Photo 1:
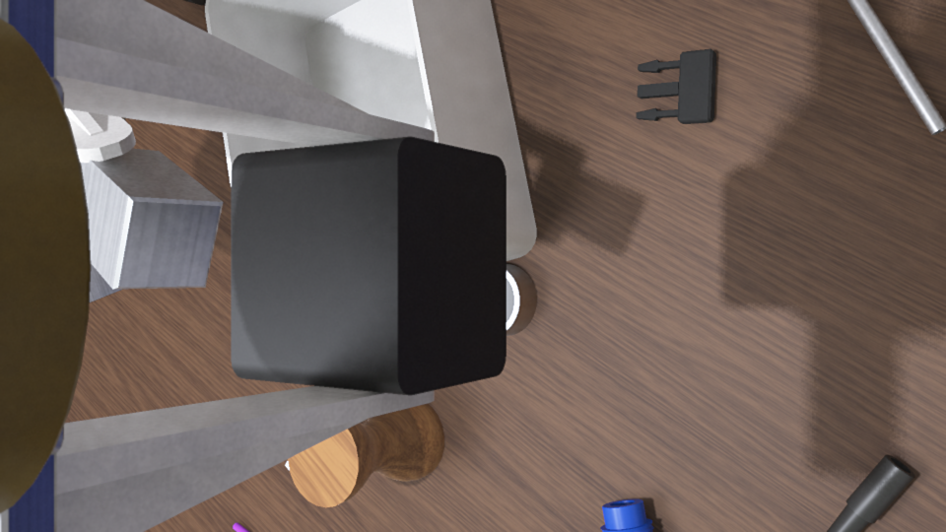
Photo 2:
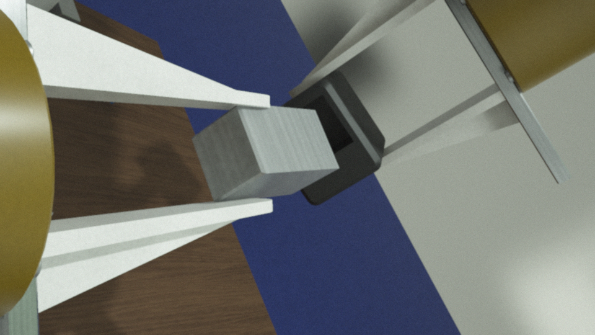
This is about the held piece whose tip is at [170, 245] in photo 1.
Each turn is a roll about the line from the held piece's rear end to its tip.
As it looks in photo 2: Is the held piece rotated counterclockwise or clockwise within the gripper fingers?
counterclockwise
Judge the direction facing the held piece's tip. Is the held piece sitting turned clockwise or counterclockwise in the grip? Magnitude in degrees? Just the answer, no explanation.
clockwise, 25°
